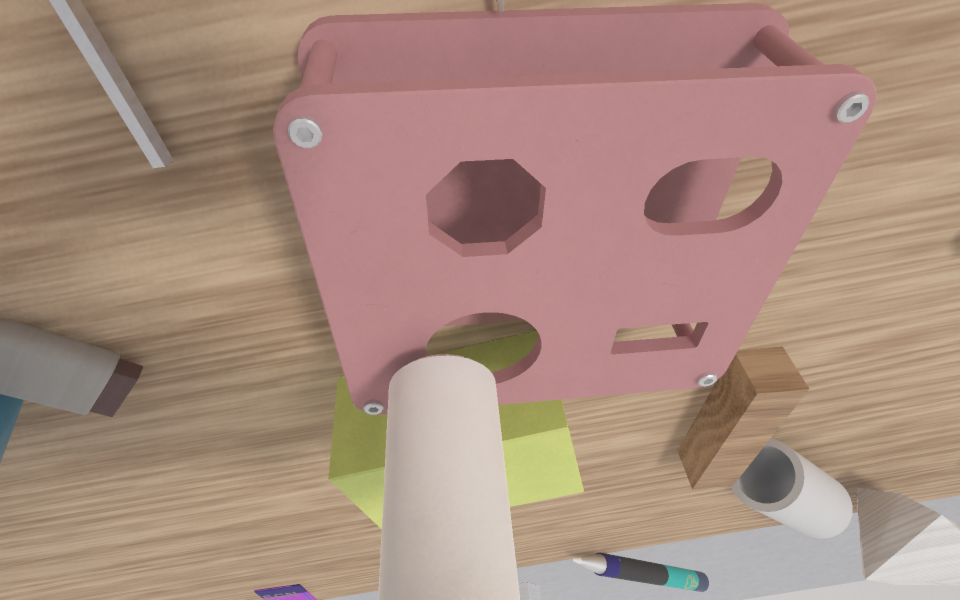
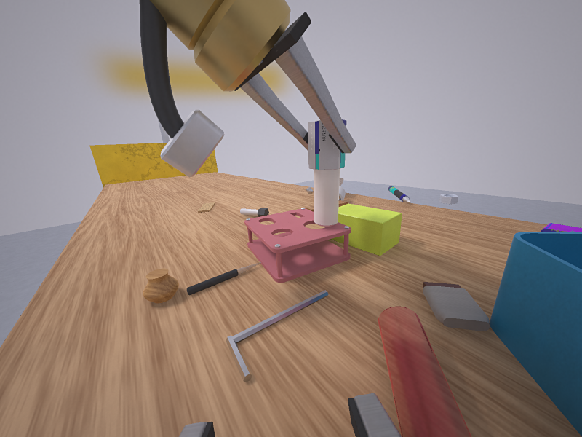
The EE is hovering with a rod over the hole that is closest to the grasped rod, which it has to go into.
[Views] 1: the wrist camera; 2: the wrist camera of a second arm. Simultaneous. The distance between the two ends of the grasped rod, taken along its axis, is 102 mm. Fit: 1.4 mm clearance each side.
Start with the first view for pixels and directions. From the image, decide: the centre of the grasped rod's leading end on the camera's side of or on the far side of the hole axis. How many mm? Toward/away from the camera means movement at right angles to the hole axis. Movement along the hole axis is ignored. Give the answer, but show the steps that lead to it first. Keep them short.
The first view: tip at (442, 381), hole at (483, 352)
The second view: tip at (325, 222), hole at (316, 224)
Let g be the gap along the axis, d the offset away from the first view's camera, and s the offset to the right in the first view
s ≈ -10.8 mm
In the first view it looks 5.8 mm out along the axis: 0.79 g + 0.61 d + 0.03 s = 5.8
In the second view it looks 10.7 mm across the axis (right is positive): 0.81 d - 0.58 s = 10.7
Solving: g = 3.5 mm, d = 5.5 mm
So: far side, 5.5 mm
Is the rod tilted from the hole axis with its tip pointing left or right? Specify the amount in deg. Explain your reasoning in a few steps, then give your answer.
Tip at (442, 381)
30 mm back along its center line: (446, 500)
If it were straight, that would be at (450, 499)
The difference has a component of 4.2 px left
At about 4.8 px/mm, that's 4.2 / 4.8 = 0.9 mm
Its back end leans asin(0.9 / 30) = 2° that way, so its tip points right
So: right, 2 degrees
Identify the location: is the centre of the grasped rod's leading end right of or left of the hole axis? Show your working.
Tip at (442, 381), hole at (483, 352)
Gap along the axis ≈ 3.6 mm
Pushed straight in, it lands at (441, 370)
Its miss has a component of 43.3 px left
Scale that way ≈ 4.03 px/mm
Offset = 43.3 / 4.03 = 10.7 mm
So: left
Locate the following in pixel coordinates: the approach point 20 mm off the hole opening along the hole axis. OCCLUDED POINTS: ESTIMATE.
(493, 423)
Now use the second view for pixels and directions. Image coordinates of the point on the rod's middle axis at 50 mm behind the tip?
(326, 177)
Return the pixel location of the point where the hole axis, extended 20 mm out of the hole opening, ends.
(315, 207)
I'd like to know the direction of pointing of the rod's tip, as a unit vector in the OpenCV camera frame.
[0.04, 0.94, 0.33]
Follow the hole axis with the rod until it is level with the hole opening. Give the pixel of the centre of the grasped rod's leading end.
(325, 225)
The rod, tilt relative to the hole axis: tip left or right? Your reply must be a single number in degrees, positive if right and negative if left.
-1
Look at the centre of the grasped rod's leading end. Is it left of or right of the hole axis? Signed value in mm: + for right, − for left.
10.8
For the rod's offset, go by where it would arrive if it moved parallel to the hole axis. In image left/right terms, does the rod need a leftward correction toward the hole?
Yes
